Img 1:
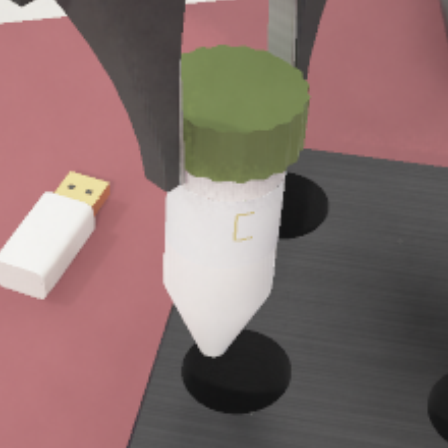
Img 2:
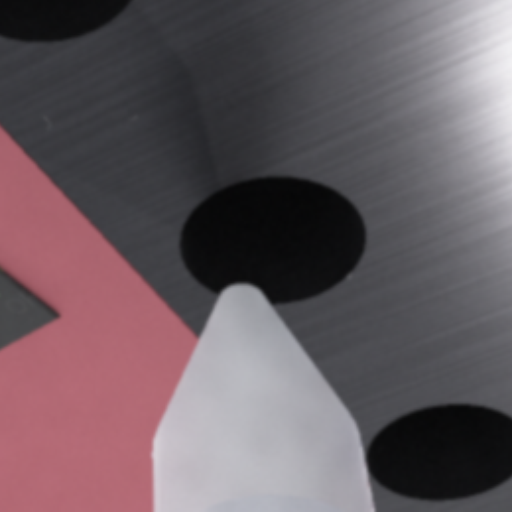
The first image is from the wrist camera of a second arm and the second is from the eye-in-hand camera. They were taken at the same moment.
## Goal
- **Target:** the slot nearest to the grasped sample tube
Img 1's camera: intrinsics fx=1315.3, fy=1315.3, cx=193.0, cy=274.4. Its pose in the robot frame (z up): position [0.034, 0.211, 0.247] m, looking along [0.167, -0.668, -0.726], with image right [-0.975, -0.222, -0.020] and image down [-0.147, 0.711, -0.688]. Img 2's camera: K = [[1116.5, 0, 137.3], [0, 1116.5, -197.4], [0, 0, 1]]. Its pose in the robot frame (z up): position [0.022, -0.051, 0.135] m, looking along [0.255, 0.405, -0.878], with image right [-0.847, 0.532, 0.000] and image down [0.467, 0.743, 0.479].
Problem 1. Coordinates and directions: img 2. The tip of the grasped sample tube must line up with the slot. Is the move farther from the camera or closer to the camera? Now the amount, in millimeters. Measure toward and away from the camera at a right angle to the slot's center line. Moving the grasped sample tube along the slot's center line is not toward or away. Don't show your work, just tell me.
closer, 2 mm

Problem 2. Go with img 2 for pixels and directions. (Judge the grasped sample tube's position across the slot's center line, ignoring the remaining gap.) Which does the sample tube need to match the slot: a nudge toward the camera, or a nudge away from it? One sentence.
It needs a nudge toward the camera.
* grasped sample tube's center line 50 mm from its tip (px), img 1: (228, 141)
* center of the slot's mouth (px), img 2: (272, 243)

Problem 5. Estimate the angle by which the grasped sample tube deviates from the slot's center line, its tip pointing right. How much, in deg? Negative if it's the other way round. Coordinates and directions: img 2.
0

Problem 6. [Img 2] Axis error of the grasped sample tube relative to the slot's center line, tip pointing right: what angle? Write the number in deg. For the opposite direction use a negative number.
0
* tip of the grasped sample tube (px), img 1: (212, 347)
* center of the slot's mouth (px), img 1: (236, 370)
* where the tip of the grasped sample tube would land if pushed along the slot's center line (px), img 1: (212, 366)
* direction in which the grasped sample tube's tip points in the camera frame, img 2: [0.00, -0.39, 0.92]
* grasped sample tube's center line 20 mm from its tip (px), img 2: (258, 466)
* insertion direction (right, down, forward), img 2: [0.00, -0.48, 0.88]

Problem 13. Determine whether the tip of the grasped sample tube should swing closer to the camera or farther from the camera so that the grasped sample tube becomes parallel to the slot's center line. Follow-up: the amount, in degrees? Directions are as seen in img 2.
closer, 6°
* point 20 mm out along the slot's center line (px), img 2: (293, 406)
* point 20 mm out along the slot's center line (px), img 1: (236, 302)
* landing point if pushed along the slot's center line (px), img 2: (237, 258)
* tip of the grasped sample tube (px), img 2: (241, 300)
